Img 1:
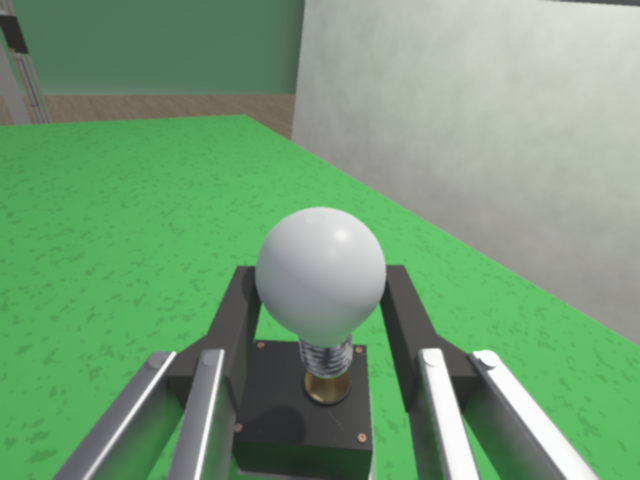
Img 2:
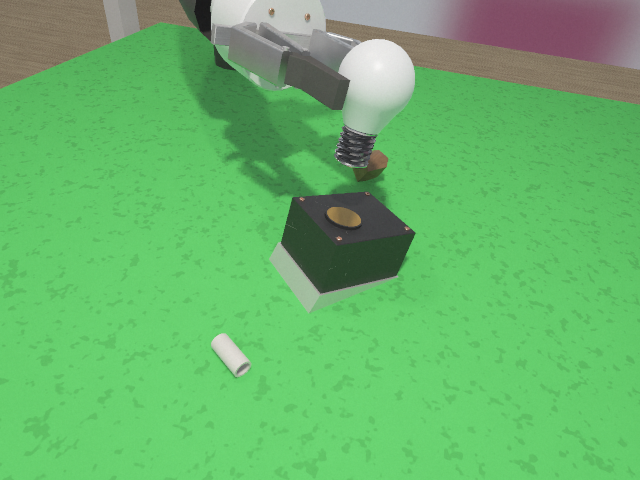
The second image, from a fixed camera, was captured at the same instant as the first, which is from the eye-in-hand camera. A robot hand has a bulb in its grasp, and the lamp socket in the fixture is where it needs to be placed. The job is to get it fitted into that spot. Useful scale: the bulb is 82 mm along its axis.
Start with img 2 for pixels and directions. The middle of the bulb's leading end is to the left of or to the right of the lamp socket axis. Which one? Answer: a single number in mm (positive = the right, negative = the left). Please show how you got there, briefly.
Leading end at (350, 161), lamp socket at (344, 216)
Gap along the axis ≈ 40.4 mm
Pushed straight in, it lands at (335, 208)
Its miss has a component of 10.9 px to the left
Scale that way ≈ 1.31 px/mm
Offset = 10.9 / 1.31 = 8.3 mm
Answer: -8.3

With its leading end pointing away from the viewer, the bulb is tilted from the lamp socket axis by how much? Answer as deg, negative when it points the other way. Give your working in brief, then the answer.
If it were straight, the bulb would be seen about 68° from end-on
It's seen about 71° from end-on
Its rear end leans 71 - 68 = 3° away from the viewer, so its leading end points toward the viewer
Answer: -3

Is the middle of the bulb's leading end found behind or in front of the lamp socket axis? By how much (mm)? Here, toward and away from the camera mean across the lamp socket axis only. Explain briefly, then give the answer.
Img 2: leading end at (350, 161), lamp socket at (344, 216)
Img 1: leading end at (326, 355), lamp socket at (327, 379)
Let g be the gap along the axis, d the offset away from img 2's camera, and s the offset to the right in img 2
s ≈ -8.3 mm
In img 2 it looks 38.8 mm out along the axis: 0.88 g + 0.48 d + 0.01 s = 38.8
In img 1 it looks 11.1 mm out along the axis: 0.51 g - 0.57 d + 0.65 s = 11.1
Solving: g = 40.3 mm, d = 7.1 mm
Answer: behind, 7.1 mm
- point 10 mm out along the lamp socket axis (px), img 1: (326, 369)
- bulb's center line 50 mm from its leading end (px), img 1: (321, 283)
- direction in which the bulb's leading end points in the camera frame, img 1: [0.08, 0.81, 0.58]
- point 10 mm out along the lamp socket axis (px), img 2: (347, 205)
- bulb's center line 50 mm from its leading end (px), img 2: (372, 91)
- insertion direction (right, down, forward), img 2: [-0.25, 0.81, 0.54]
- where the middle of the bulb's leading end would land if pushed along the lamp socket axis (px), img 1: (328, 397)
